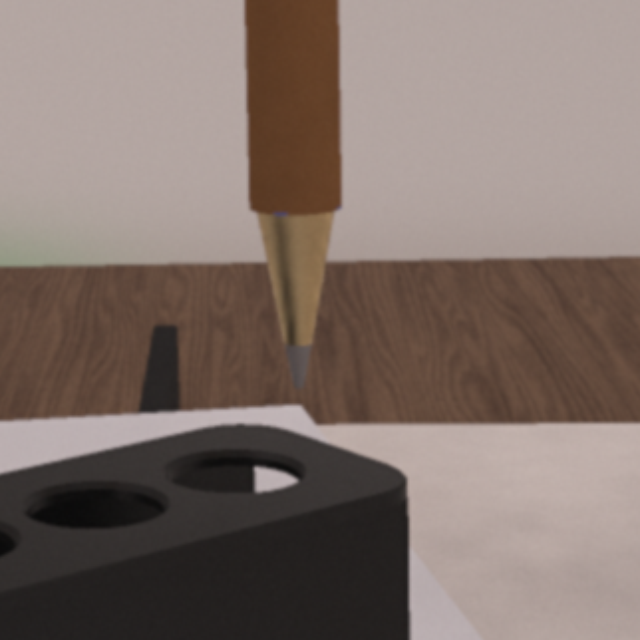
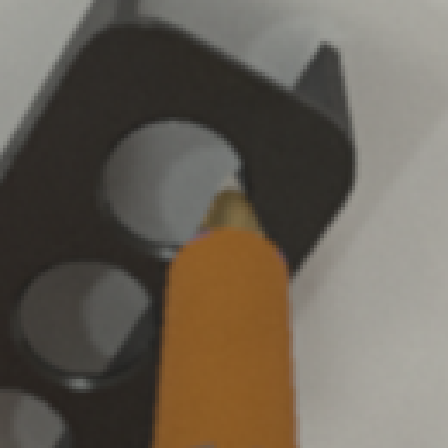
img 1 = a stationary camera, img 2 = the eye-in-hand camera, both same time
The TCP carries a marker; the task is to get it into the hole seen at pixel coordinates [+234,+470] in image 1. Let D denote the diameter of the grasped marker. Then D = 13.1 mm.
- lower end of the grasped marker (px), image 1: [298, 387]
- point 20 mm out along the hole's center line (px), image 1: [230, 335]
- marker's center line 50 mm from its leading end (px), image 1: [292, 42]
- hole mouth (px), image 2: [173, 189]
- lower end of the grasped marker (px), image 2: [230, 178]
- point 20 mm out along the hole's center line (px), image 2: [167, 260]
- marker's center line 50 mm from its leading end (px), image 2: [227, 403]
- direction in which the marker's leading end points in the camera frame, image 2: [0.02, -0.38, 0.93]
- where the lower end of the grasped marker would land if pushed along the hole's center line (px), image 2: [230, 142]
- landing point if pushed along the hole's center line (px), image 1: [300, 462]

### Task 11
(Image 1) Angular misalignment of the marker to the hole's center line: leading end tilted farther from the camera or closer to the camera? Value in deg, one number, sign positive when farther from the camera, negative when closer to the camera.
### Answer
0

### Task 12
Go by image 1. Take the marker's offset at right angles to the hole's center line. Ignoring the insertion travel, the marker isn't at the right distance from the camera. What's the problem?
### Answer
It's too far from the camera.

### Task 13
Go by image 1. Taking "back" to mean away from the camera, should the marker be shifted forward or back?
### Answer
forward
